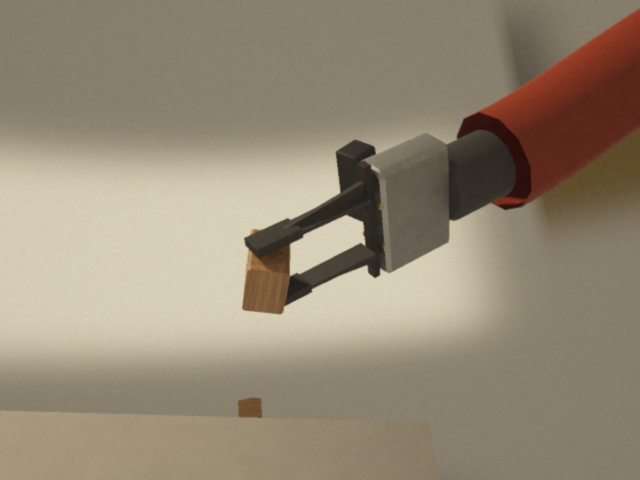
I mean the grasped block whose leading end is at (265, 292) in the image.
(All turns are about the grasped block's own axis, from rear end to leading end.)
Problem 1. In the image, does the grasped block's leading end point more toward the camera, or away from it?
toward

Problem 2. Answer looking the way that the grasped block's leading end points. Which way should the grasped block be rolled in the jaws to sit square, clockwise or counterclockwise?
clockwise

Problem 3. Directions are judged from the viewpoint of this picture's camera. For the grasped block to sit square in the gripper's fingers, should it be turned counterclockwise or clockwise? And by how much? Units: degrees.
counterclockwise, 16 degrees
